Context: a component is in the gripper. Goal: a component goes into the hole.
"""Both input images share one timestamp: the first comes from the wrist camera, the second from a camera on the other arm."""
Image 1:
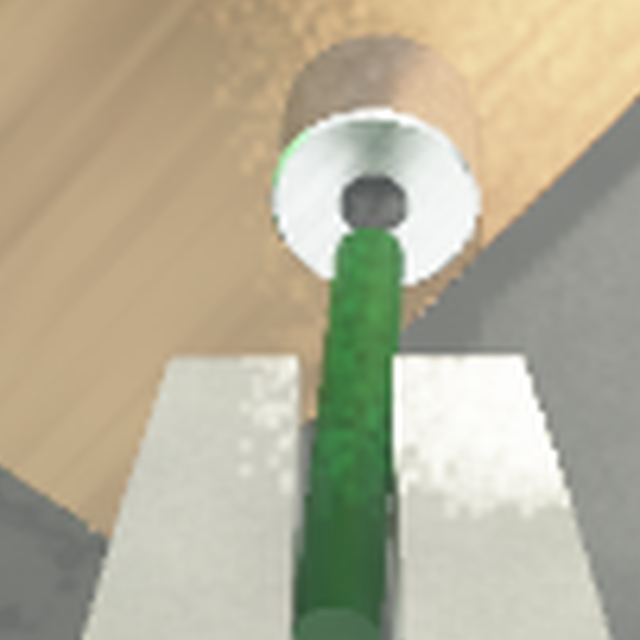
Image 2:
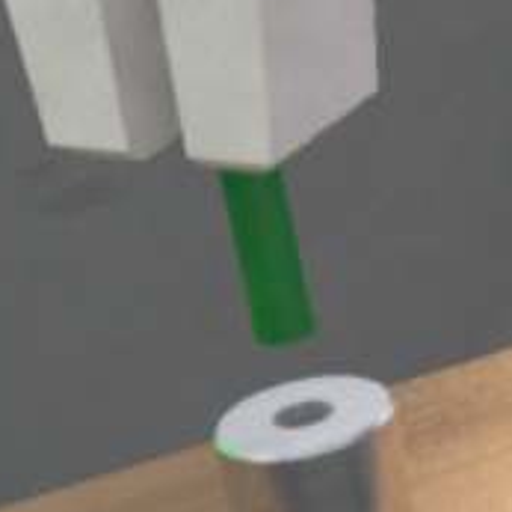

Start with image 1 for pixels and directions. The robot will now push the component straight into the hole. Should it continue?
Yes. It's lined up and straight, so slide it straight in.
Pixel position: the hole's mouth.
(373, 205)
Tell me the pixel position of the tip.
(369, 257)
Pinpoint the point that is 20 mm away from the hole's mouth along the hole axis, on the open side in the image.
(359, 377)
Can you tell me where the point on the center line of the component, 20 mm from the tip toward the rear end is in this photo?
(352, 445)
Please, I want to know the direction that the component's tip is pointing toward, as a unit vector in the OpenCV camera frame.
[0.04, -0.40, 0.91]
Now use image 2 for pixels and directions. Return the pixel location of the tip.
(286, 333)
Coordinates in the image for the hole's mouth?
(303, 414)
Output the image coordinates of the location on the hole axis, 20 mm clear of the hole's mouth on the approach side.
(250, 171)
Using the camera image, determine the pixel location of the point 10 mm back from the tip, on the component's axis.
(259, 210)
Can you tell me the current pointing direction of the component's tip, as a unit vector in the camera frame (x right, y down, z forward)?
[0.20, 0.91, 0.37]
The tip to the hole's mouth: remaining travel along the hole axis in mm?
7 mm
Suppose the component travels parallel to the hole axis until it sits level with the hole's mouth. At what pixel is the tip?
(303, 414)
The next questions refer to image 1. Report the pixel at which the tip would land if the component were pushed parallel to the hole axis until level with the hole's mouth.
(373, 204)
